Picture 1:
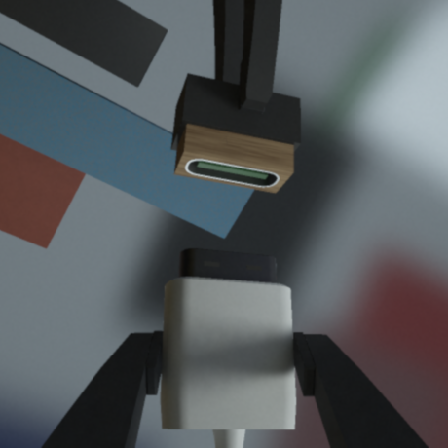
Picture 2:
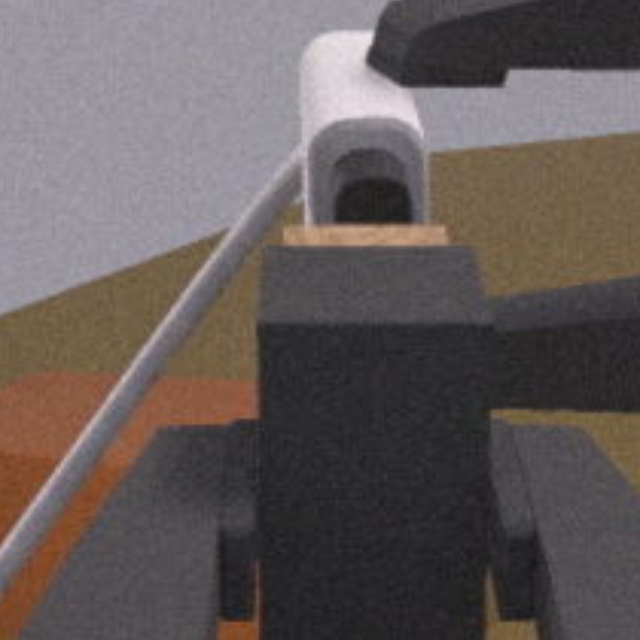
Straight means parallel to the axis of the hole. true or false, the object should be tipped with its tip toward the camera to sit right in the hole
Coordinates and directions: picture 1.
false

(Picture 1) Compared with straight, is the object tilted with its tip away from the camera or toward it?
It's tilted with its tip toward the camera.

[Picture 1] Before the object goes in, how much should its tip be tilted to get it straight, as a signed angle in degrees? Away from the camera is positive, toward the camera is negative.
+3°

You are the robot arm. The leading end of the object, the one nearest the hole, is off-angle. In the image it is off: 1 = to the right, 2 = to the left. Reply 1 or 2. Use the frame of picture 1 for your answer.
2

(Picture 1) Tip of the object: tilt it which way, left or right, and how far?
3° to the right

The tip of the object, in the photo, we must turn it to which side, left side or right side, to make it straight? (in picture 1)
right

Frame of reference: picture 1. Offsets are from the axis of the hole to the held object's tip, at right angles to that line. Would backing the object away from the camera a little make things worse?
No

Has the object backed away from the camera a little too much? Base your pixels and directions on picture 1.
No

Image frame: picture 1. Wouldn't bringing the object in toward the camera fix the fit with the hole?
No
